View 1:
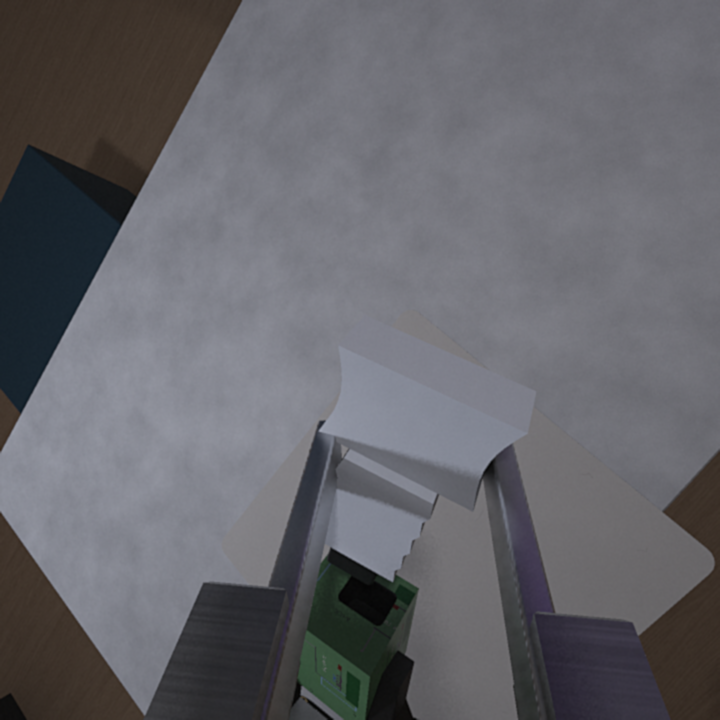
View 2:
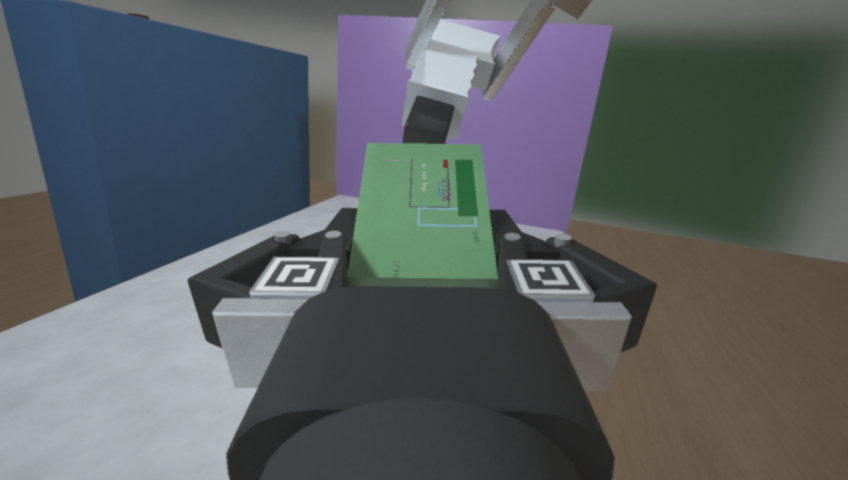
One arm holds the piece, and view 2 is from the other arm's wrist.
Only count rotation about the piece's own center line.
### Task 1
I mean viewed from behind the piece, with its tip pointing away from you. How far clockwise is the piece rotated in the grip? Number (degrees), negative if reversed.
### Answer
18.1
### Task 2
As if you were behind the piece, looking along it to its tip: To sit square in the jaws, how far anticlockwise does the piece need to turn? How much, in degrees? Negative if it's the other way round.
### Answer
18.1
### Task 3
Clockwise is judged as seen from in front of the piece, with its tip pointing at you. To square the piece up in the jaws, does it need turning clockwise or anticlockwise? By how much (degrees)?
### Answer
clockwise, 18.1°
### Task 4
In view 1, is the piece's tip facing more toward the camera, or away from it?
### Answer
away
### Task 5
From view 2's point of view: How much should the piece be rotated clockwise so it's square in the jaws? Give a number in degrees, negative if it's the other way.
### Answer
18.1
